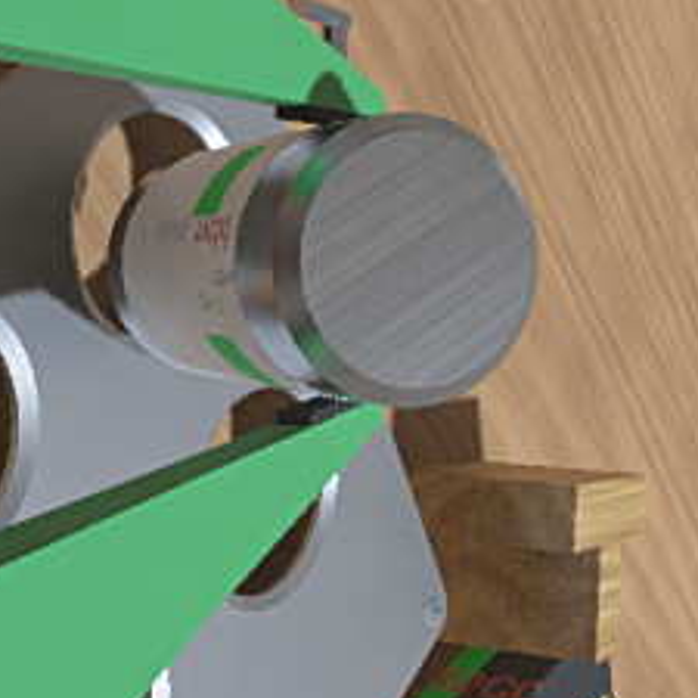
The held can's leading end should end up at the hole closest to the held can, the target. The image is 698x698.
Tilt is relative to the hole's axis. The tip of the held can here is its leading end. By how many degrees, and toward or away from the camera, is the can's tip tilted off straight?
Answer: 32.2 degrees, away from the camera.
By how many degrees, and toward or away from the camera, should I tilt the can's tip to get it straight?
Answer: 32.2 degrees, toward the camera.
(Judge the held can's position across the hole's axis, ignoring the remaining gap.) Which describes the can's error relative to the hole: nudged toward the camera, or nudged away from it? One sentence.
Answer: It's nudged toward the camera.
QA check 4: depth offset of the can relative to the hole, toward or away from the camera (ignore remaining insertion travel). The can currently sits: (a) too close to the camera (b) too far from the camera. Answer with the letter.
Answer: a
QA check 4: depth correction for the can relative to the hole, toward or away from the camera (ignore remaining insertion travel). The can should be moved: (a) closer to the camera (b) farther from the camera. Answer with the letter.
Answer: b
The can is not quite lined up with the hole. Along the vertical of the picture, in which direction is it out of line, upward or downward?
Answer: Downward
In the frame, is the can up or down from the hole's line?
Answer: It's down from the line in the frame.
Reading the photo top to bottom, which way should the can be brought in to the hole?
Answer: Toward the top
